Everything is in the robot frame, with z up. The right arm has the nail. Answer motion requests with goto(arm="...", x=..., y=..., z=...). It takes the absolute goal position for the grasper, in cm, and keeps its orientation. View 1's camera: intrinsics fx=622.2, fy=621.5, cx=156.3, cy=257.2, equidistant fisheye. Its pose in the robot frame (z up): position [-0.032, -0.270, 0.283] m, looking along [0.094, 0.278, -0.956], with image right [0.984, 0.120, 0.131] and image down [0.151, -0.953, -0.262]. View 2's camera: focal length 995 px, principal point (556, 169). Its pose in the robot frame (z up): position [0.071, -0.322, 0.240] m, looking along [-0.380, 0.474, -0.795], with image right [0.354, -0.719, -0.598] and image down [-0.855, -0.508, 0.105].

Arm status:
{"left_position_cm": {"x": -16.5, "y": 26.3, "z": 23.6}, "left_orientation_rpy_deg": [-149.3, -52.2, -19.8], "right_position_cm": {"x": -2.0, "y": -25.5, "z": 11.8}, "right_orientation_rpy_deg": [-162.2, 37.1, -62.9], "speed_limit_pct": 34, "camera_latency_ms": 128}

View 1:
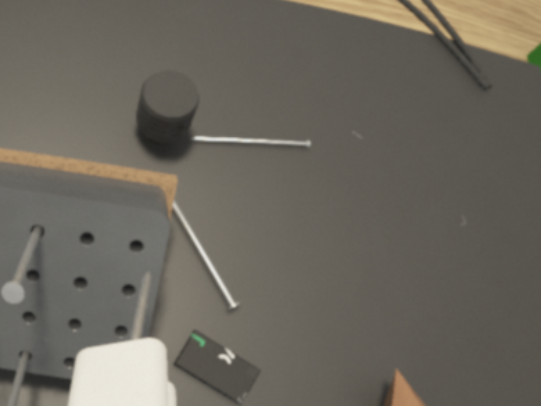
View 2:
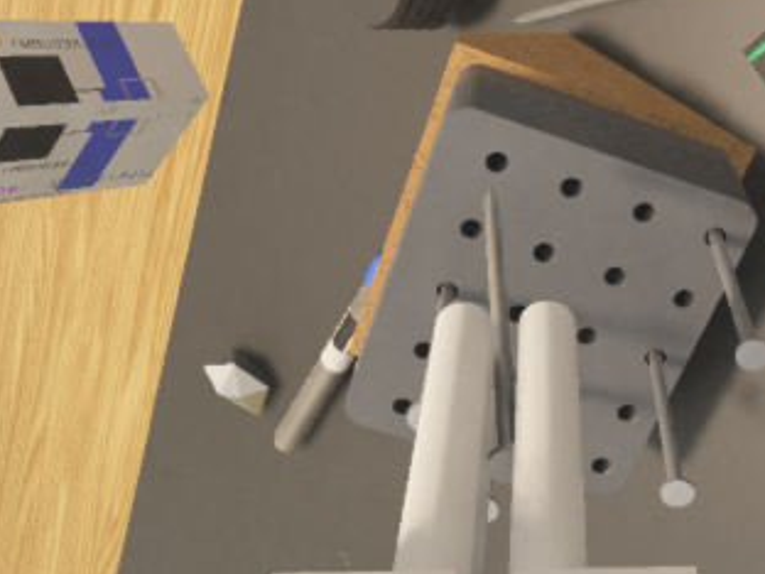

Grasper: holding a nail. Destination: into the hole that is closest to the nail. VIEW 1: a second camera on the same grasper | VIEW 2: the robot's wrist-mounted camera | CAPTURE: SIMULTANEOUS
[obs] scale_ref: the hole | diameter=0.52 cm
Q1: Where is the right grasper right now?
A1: {"x": -2.0, "y": -25.5, "z": 11.8}

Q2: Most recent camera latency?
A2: 128 ms
